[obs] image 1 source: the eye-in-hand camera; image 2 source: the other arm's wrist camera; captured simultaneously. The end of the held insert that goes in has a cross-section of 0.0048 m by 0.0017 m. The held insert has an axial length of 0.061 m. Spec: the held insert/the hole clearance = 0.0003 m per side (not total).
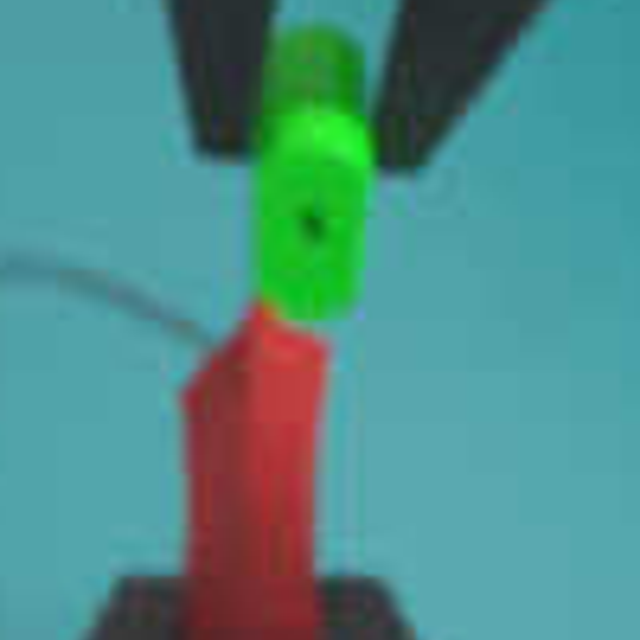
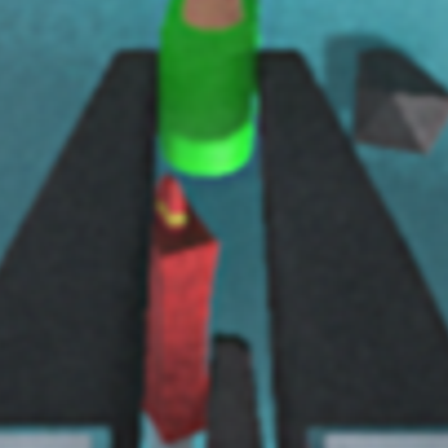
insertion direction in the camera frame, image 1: [0.01, -0.87, 0.48]
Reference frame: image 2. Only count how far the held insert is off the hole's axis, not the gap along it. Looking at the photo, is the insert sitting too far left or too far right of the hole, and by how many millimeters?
Too far left, 5.3 mm
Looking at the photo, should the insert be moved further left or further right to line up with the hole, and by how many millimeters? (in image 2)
Further right, 5.3 mm
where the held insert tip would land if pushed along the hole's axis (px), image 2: (169, 121)
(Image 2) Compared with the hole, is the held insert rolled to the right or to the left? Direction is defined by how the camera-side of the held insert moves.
right
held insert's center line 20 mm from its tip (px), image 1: (249, 484)
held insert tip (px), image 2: (170, 177)
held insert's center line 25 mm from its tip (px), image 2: (170, 316)
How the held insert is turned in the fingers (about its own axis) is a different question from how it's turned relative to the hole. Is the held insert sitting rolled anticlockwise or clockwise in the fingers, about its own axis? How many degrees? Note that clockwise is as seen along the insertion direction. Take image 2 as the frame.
Hard to tell from this view: probably between 61° clockwise and 19° clockwise. I'd look again from closer, or from another side.
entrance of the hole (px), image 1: (312, 227)
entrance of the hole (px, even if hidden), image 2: (211, 126)
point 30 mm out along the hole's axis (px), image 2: (208, 302)
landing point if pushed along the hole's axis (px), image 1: (256, 231)
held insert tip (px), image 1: (254, 304)
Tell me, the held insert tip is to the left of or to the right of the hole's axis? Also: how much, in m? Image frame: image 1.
0.0054 m left
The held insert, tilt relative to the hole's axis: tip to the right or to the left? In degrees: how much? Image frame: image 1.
0°
